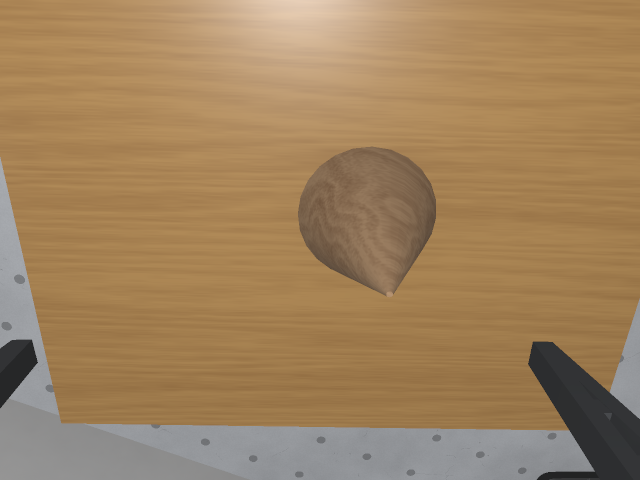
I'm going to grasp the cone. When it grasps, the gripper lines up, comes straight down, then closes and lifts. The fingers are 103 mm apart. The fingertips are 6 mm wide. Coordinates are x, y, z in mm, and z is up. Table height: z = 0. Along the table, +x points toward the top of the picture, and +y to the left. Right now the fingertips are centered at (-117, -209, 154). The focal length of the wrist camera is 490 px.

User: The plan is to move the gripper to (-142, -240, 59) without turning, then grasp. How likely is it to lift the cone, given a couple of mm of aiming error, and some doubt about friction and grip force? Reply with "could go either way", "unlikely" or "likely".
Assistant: likely
